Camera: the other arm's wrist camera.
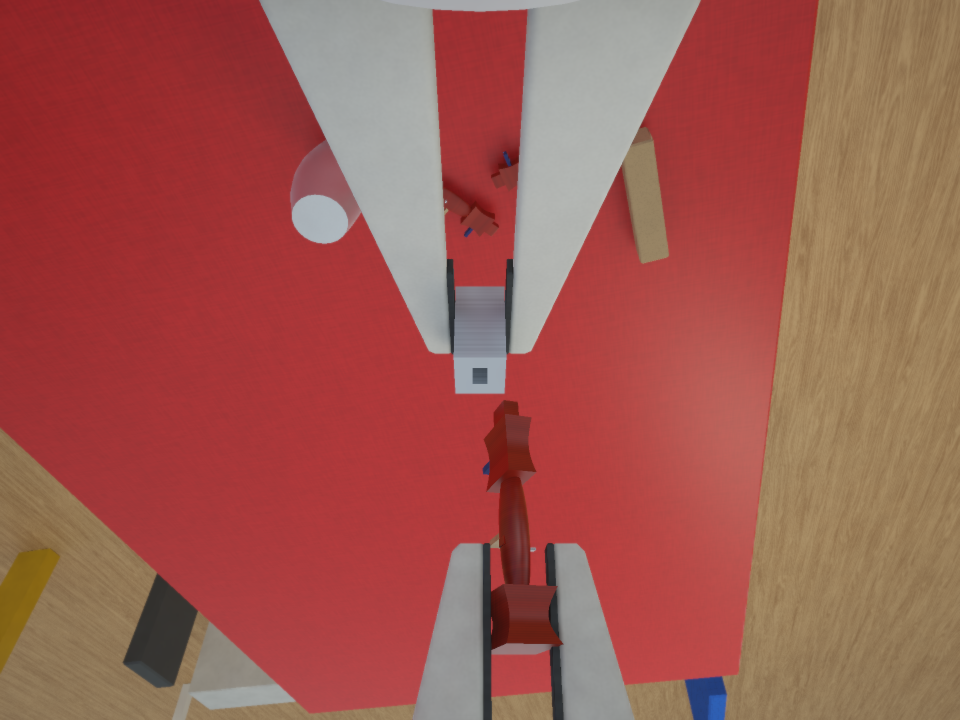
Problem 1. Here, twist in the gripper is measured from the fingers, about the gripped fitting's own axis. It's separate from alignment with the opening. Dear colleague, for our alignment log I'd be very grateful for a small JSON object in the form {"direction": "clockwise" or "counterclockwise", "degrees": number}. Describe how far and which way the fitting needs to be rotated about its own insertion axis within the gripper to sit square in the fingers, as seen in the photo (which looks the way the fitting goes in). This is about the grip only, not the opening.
{"direction": "counterclockwise", "degrees": 19.8}
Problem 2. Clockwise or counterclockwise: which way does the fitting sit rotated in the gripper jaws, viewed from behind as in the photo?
Clockwise
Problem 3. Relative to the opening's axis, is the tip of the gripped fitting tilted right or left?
left
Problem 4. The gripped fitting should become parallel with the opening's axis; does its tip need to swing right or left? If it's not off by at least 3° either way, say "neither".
neither
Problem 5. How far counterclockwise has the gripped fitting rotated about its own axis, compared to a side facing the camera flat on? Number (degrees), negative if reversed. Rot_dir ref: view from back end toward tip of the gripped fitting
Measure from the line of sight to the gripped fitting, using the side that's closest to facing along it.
-23.5
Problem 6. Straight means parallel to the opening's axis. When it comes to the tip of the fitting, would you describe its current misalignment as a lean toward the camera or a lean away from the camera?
Toward
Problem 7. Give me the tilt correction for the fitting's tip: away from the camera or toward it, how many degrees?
Away from the camera, 4.9°
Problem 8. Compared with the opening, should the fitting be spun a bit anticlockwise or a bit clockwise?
anticlockwise
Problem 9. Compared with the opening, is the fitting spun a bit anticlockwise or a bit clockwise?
clockwise
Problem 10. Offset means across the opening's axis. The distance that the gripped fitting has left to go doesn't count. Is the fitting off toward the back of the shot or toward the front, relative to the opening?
Toward the front
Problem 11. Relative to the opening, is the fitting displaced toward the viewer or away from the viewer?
Toward the viewer
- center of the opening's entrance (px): (479, 376)
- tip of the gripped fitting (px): (505, 406)
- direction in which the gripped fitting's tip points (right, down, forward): [-0.04, -0.85, 0.52]
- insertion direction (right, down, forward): [0.00, -0.80, 0.59]
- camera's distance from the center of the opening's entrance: 17.1 cm
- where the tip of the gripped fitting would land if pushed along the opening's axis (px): (504, 364)
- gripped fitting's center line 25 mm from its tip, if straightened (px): (508, 503)
